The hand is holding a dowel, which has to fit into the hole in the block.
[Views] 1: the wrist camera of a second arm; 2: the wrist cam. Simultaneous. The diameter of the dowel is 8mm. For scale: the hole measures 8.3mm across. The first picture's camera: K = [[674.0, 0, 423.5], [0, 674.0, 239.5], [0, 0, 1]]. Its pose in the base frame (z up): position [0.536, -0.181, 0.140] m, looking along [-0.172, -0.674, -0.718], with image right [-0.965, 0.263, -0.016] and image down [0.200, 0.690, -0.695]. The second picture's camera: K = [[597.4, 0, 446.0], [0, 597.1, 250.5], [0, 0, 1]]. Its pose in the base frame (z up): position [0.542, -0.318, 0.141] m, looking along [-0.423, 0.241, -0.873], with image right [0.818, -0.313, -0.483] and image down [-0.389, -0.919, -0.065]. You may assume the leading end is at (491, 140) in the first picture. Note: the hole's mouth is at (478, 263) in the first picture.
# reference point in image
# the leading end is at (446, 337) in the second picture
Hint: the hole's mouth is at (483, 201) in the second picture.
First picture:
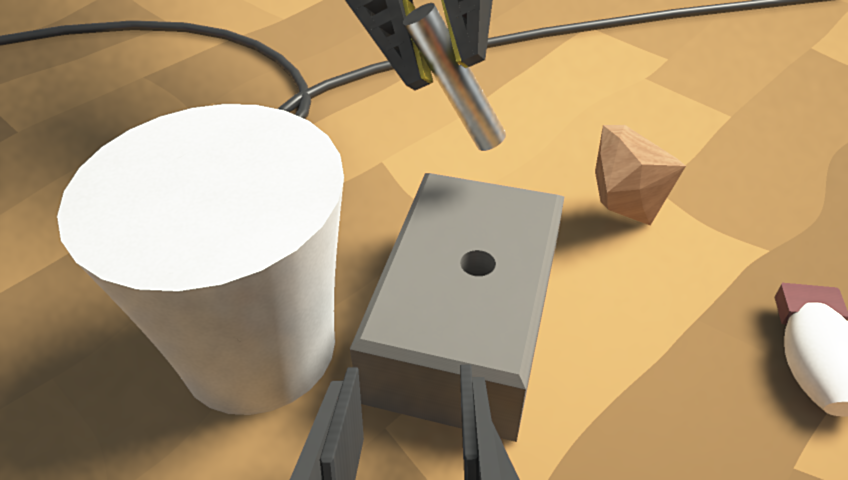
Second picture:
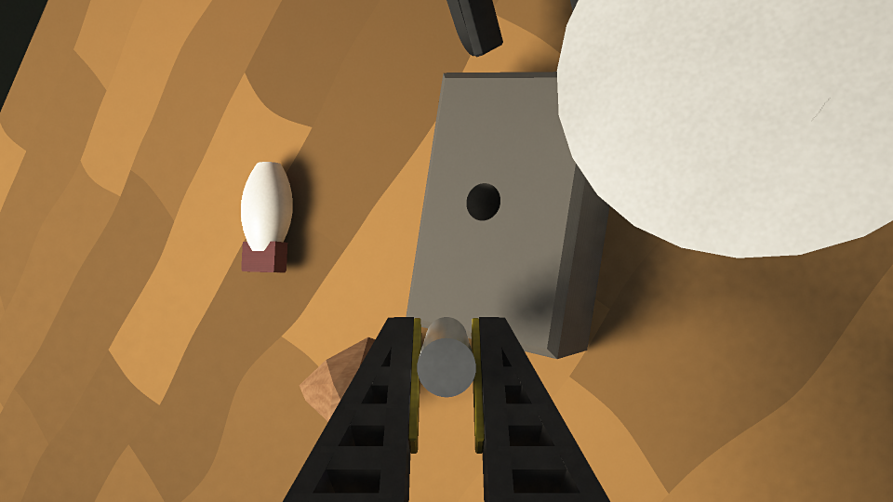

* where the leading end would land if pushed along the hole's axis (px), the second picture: (477, 333)
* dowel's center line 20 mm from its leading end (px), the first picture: (453, 74)
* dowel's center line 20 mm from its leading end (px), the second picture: (446, 351)
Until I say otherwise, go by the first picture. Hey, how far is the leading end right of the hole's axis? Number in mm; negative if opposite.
1.3
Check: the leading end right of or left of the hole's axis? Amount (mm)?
1.3 mm right
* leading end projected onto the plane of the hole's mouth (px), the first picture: (488, 182)
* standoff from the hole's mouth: 13.9 mm
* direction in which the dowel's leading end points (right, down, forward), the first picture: [0.49, 0.67, 0.56]
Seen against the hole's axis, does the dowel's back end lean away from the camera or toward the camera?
away
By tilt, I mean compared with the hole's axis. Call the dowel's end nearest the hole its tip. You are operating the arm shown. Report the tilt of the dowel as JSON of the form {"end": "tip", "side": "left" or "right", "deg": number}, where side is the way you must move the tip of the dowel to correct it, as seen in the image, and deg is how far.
{"end": "tip", "side": "left", "deg": 29}
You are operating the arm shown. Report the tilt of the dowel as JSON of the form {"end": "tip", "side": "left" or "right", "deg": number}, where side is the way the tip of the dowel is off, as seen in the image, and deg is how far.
{"end": "tip", "side": "right", "deg": 29}
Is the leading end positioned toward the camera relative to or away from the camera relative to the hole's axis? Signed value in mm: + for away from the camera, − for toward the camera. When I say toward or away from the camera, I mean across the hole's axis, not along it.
28.6
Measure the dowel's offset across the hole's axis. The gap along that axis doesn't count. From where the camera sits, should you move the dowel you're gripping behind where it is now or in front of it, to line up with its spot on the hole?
In front
